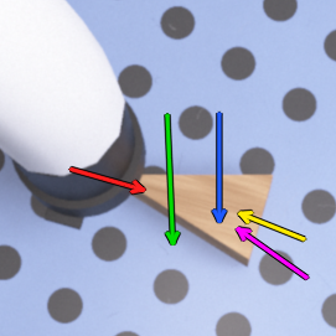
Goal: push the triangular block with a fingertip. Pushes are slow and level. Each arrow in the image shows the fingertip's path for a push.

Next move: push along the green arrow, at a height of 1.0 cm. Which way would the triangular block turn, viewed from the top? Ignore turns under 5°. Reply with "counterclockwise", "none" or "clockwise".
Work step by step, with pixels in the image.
The push goes from [167, 115] to [172, 243].
In the image, it goes mostly down.
The center of mass is at [212, 208].
The push's line passes left of the center of mass.
Pushing down, left of the center of mass, turns it counterclockwise.
Answer: counterclockwise
